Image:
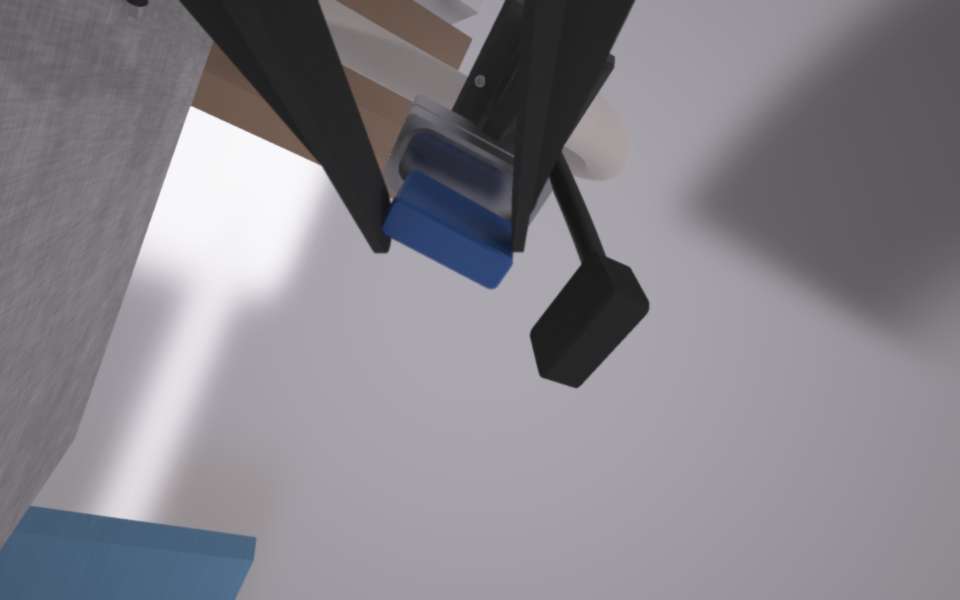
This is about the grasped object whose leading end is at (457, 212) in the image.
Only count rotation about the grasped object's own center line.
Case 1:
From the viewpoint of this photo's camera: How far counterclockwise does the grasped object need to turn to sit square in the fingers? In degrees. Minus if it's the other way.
30
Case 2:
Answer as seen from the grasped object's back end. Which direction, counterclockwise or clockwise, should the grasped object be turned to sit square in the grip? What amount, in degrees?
30 degrees counterclockwise
